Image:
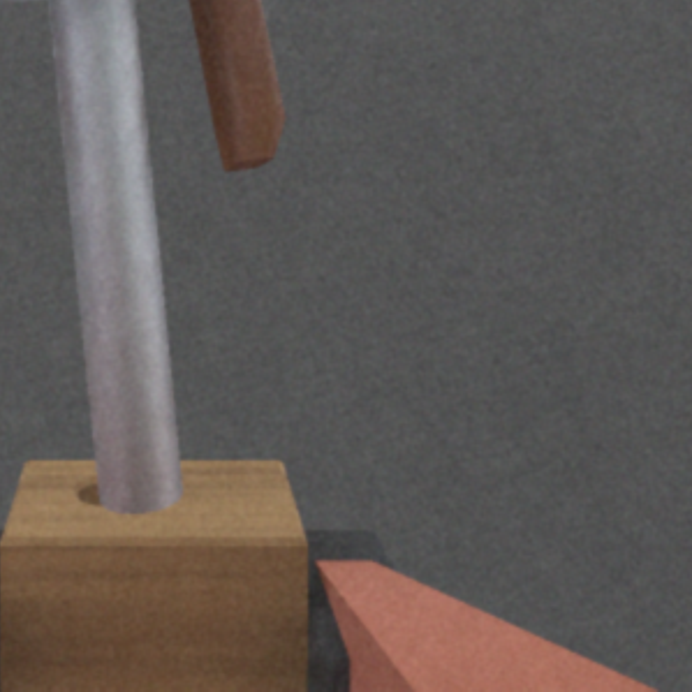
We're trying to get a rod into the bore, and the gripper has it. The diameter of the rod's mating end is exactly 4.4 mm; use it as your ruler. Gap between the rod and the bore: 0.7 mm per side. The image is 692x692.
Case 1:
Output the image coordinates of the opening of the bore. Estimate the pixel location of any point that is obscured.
x=109, y=490
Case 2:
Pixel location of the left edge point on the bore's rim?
x=77, y=490
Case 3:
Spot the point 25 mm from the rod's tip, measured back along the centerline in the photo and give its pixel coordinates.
x=93, y=16
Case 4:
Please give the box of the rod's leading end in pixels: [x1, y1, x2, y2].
[99, 477, 182, 514]
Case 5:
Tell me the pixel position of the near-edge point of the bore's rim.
x=108, y=504
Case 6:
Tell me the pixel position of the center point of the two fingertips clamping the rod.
x=109, y=183
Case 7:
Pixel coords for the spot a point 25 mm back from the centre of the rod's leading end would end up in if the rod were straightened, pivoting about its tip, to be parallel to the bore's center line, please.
x=140, y=14
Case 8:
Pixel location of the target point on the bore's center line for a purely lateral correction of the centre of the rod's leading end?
x=108, y=304
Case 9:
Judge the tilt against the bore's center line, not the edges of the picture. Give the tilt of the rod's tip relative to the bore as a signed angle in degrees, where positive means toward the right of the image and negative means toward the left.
+6°
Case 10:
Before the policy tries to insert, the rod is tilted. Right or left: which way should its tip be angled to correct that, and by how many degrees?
Left, 6 degrees
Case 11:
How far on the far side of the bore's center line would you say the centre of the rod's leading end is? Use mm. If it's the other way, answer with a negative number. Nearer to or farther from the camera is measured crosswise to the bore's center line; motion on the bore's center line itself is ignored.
-40.5
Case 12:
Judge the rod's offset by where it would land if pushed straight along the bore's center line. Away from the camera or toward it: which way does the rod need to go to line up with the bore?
away
